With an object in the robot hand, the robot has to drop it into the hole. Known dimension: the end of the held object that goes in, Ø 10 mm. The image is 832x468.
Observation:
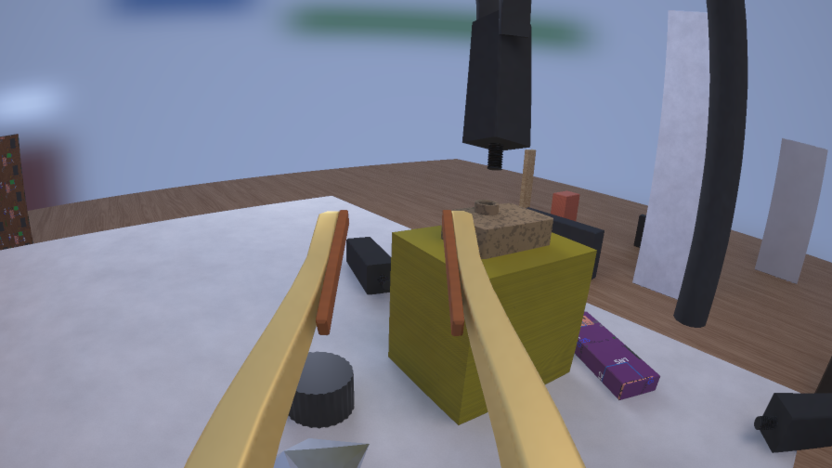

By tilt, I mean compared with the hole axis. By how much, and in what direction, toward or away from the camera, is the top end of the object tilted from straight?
18° away from the camera
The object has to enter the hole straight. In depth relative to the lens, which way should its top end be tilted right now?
Toward the lens
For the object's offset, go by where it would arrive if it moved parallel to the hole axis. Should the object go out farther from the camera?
Yes
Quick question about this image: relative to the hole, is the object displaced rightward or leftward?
It's displaced rightward.
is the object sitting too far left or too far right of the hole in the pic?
too far right
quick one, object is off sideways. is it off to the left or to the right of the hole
to the right
